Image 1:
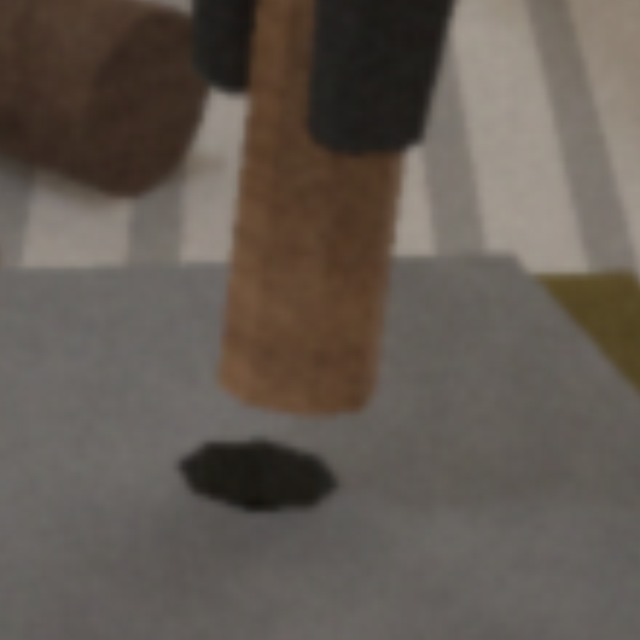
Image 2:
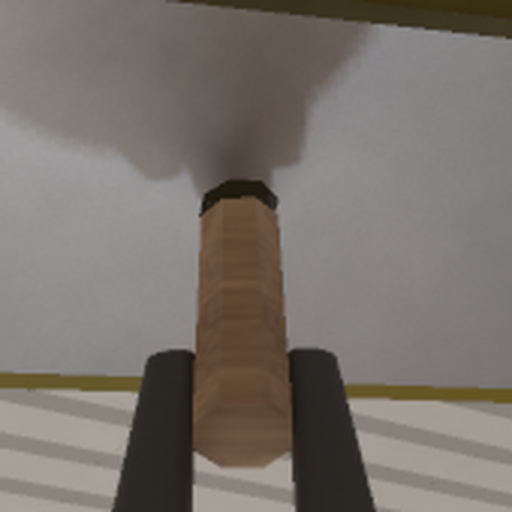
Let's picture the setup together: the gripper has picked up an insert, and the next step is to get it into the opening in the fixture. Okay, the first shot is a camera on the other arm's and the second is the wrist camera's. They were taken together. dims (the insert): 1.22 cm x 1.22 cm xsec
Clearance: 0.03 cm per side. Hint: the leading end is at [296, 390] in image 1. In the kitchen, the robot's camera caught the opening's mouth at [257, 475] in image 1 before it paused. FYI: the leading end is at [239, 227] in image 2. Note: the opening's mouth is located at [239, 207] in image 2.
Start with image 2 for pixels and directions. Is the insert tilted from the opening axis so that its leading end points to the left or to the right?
Right
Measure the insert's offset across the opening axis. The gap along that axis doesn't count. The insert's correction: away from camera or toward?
Away from the camera.
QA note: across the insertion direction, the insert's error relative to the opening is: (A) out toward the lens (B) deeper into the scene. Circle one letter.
A
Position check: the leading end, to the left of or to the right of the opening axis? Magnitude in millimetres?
0.3 mm left
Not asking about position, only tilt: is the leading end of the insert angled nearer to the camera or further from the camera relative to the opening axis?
Further
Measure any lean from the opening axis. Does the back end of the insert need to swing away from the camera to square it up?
Yes
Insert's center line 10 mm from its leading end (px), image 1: [309, 273]
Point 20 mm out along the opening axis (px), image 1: [280, 251]
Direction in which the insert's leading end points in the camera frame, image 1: [-0.11, 0.90, 0.41]
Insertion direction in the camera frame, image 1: [-0.09, 0.86, 0.51]
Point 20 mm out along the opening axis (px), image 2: [252, 310]
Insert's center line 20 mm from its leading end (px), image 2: [241, 333]
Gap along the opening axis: 7.1 mm
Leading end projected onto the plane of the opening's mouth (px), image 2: [235, 194]
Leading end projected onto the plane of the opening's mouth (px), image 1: [287, 467]
